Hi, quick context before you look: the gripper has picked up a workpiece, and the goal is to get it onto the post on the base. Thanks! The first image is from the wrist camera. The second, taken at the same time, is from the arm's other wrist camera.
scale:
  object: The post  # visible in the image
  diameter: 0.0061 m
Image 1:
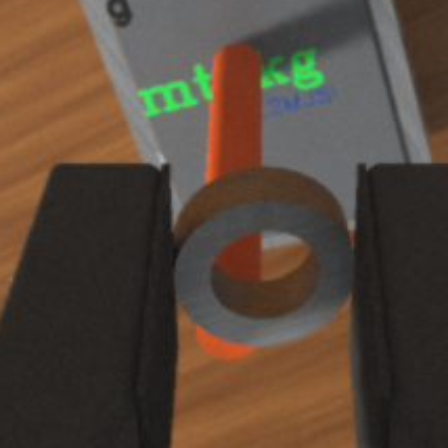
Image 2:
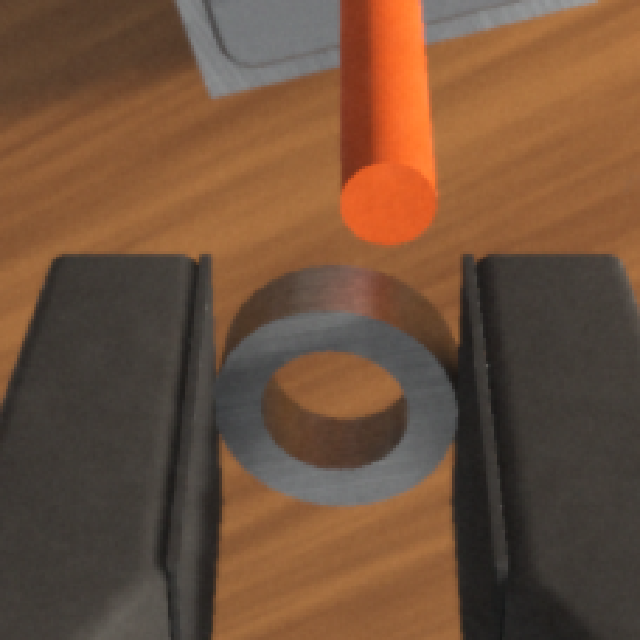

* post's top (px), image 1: (229, 334)
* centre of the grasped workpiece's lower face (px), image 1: (260, 238)
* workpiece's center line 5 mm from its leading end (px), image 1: (264, 272)
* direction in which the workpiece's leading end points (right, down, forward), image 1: [-0.08, -0.58, 0.81]
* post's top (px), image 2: (388, 204)
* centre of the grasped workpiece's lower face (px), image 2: (341, 361)
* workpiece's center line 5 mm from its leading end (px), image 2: (335, 407)
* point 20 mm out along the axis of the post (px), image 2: (396, 395)
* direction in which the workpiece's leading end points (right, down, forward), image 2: [0.08, -0.58, 0.81]
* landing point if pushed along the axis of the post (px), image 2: (341, 354)
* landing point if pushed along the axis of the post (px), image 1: (260, 233)
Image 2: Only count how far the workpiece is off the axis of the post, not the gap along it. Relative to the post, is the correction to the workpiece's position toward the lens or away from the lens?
Toward the lens
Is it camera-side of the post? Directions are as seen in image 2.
No.
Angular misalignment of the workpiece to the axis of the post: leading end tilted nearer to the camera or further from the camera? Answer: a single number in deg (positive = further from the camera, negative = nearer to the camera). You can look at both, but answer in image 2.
0.2
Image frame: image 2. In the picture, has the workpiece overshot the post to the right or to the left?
It has overshot to the left.
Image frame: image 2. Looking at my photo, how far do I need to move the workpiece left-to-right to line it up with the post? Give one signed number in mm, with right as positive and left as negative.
+3.3 mm
